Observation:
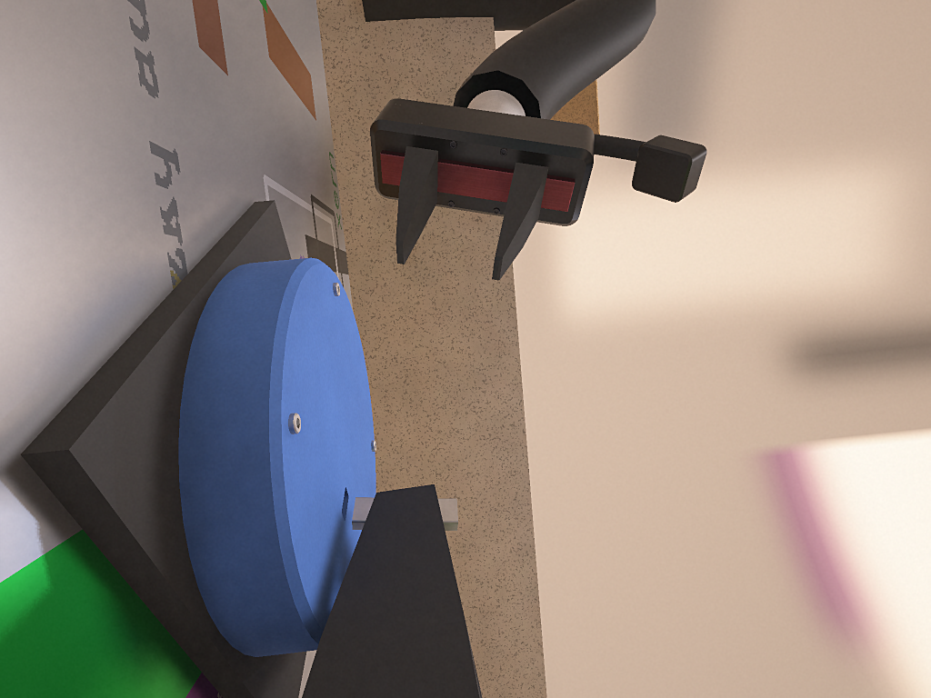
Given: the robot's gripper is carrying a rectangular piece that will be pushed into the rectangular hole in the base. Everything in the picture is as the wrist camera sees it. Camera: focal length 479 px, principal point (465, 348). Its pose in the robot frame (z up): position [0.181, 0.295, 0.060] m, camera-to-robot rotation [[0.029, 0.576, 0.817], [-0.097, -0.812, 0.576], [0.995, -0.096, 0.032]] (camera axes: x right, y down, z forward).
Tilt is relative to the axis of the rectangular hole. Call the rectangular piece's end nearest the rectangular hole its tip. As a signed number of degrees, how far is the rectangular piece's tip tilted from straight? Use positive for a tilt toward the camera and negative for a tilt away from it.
+7°
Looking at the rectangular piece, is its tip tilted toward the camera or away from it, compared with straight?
toward
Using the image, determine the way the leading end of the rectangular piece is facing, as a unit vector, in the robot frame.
[-0.15, 0.07, -0.99]
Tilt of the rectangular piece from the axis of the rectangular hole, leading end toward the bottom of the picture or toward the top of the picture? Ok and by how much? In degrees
7° up
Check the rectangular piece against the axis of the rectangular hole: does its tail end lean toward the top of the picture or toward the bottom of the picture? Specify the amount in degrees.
7° down
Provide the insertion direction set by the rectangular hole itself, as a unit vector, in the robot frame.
[0.00, 0.00, -1.00]
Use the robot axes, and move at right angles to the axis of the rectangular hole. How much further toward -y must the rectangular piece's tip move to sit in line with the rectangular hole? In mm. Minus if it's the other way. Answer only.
-2
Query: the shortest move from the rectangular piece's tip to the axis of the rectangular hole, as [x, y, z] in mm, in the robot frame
[-1.6, 2.4, 0.0]
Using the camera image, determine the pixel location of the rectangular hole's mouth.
(345, 503)
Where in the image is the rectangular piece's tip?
(354, 513)
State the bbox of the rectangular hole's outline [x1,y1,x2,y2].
[341, 485, 348, 522]
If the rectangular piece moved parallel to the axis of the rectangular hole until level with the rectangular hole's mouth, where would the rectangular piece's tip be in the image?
(346, 514)
